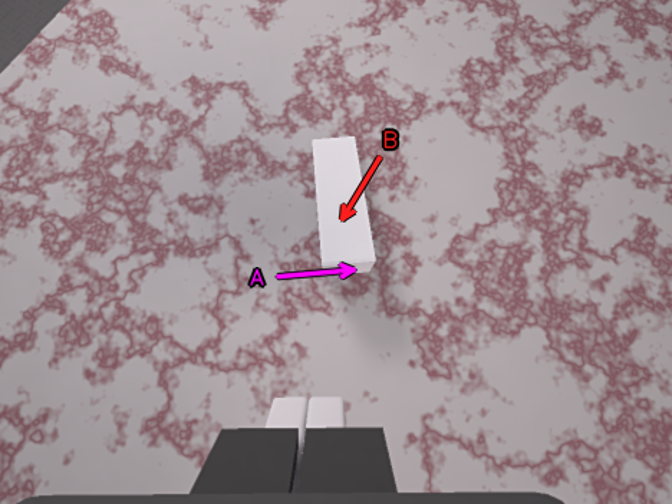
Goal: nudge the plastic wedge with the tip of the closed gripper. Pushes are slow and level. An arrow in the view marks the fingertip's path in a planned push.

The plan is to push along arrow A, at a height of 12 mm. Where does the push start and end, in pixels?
From [278, 276] to [353, 269]

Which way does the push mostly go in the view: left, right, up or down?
right

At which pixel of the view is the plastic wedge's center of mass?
[342, 218]

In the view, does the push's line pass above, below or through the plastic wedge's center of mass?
Below it

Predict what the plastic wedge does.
It slides, and turns counterclockwise by about 40° (seen from above).
